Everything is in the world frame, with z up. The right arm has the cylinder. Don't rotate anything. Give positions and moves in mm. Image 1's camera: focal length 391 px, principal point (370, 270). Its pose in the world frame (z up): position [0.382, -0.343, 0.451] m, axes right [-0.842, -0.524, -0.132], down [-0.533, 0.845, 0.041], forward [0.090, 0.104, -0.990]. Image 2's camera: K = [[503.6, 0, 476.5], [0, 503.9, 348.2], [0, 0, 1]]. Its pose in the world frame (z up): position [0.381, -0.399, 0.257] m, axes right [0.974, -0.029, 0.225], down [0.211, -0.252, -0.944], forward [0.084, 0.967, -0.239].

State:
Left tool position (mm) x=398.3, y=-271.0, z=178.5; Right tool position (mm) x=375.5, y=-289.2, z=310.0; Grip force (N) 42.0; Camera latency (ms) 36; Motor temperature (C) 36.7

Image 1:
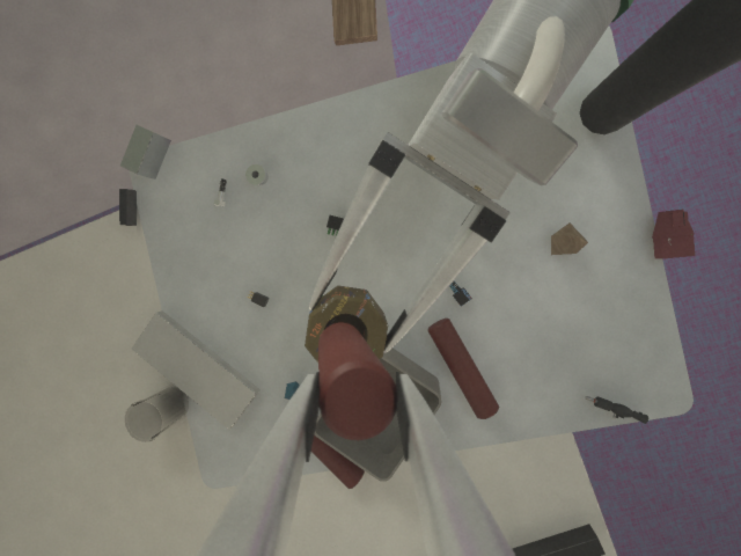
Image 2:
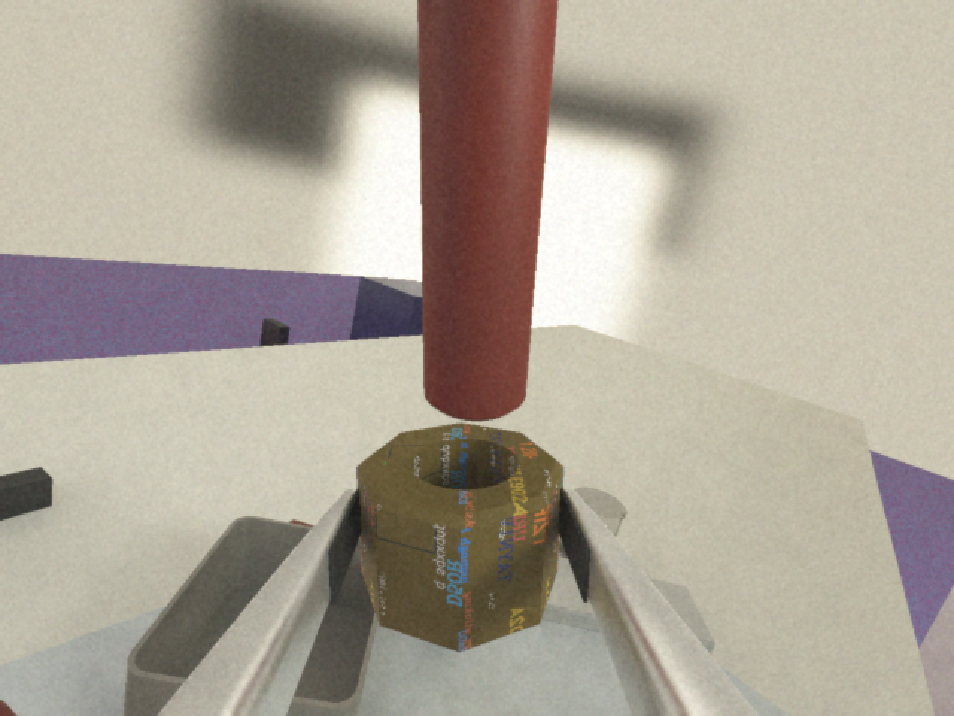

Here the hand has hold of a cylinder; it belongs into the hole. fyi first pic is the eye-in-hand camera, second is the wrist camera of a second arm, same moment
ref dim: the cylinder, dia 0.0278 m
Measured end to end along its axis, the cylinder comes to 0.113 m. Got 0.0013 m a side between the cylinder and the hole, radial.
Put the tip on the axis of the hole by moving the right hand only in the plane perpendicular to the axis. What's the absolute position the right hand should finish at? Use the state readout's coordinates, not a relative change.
x=373.0, y=-290.5, z=309.5
